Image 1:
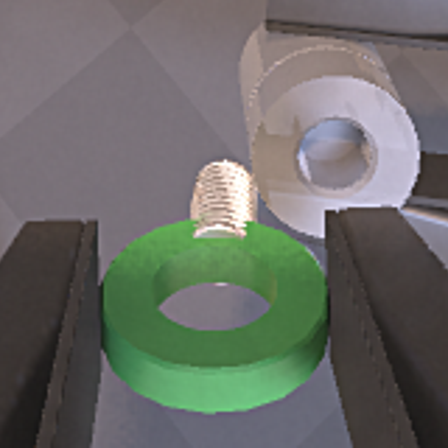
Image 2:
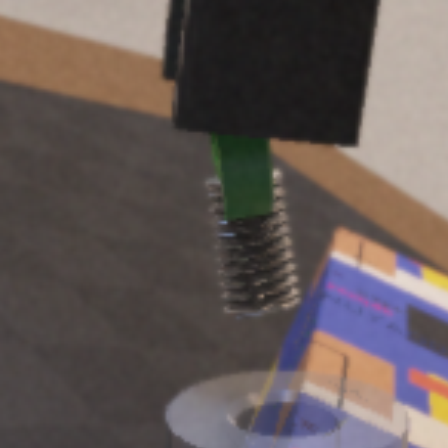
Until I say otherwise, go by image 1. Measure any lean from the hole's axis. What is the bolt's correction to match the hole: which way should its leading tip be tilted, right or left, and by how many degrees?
Left, 7.0 degrees

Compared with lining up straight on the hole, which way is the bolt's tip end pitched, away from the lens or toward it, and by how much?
Toward the lens, 7.4°

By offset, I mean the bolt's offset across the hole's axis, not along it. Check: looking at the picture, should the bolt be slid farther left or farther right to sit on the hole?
Farther right

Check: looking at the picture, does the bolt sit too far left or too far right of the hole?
Too far left
